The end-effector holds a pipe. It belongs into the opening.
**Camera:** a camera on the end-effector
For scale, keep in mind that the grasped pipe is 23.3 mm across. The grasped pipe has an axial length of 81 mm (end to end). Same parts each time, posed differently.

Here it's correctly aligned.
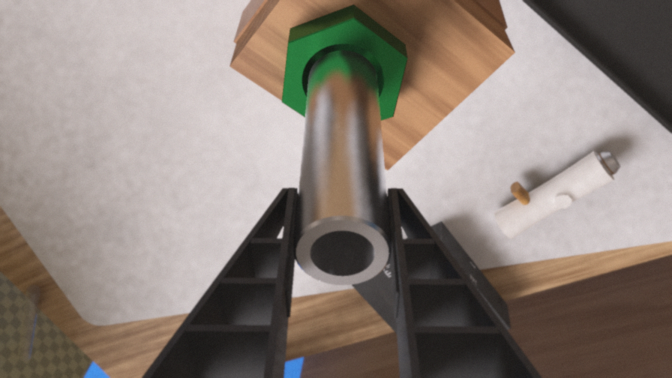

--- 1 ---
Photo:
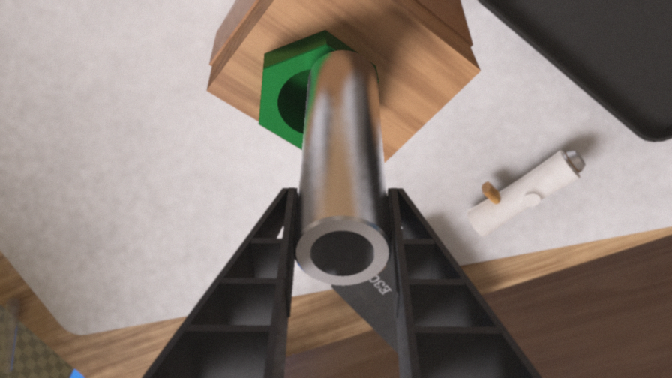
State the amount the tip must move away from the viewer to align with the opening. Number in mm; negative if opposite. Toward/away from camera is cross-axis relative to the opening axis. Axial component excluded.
+9
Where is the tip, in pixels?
(342, 81)

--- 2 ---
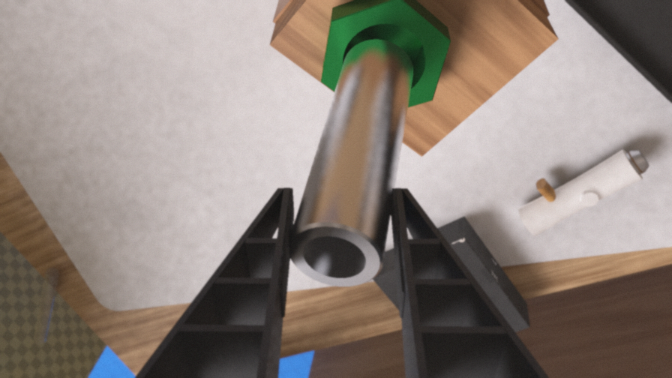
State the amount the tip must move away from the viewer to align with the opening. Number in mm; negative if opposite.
0
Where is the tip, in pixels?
(378, 70)

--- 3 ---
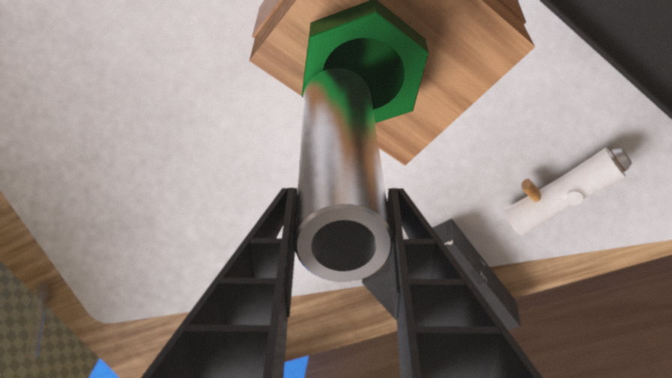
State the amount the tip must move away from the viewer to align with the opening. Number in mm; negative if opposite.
-8
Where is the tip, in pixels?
(337, 100)

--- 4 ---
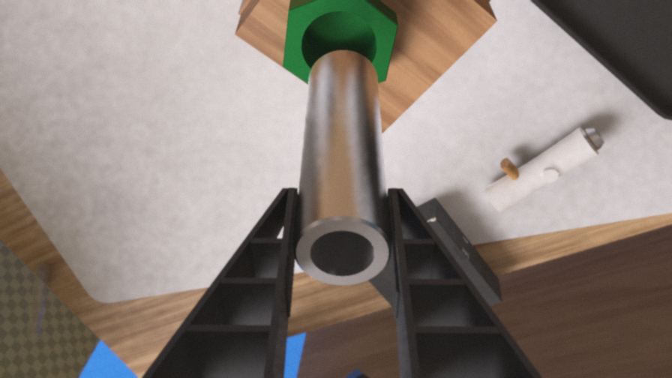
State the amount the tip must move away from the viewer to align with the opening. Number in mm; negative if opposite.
0
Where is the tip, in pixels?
(343, 81)

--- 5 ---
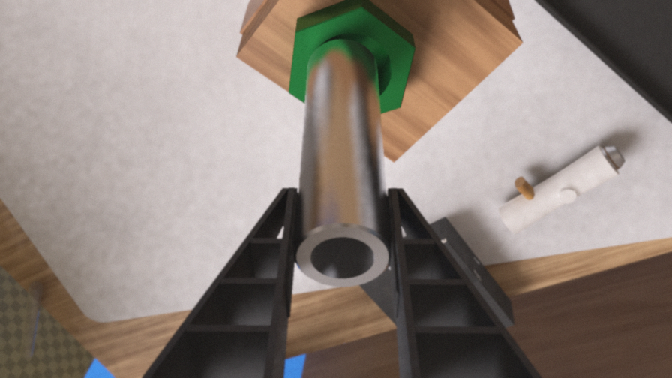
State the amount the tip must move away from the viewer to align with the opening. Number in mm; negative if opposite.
+1
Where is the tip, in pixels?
(342, 70)

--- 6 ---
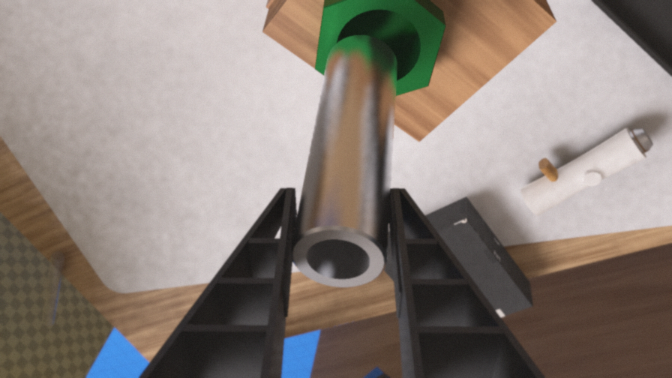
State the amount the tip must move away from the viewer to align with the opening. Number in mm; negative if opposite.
-4
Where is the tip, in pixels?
(361, 66)
